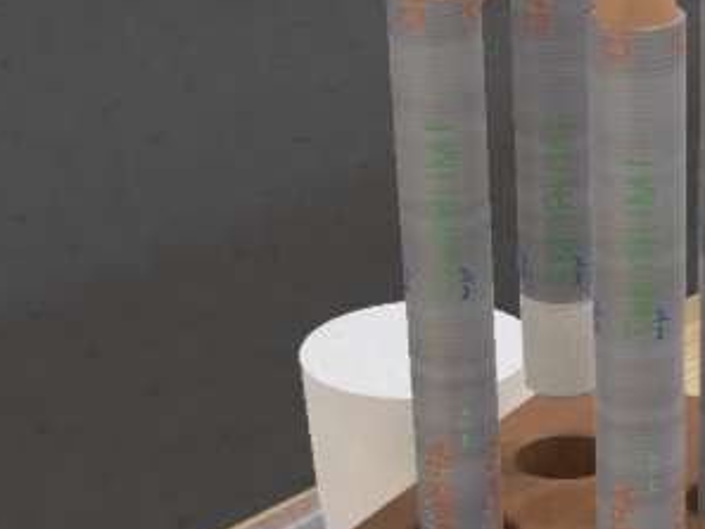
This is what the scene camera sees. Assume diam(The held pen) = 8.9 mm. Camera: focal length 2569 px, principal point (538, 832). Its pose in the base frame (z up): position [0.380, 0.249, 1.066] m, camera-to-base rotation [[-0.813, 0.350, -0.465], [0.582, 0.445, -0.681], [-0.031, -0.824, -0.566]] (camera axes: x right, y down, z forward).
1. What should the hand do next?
It's lined up and straight, so guide it straight in.

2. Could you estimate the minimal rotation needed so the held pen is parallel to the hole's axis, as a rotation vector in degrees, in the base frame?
[1, 0, 0]

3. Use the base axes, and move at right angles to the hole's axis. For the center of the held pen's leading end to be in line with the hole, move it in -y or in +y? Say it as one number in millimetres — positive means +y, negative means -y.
-0.2

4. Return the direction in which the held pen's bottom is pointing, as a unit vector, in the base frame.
[0.00, -0.01, -1.00]

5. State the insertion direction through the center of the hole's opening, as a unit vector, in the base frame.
[0.00, 0.00, -1.00]
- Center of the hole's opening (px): (565, 453)
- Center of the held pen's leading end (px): (563, 386)
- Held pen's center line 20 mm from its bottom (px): (559, 213)
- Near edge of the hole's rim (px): (566, 477)
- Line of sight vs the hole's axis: 64°
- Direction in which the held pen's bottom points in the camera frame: [0.03, 0.82, 0.57]
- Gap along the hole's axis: 8.3 mm
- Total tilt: 1°
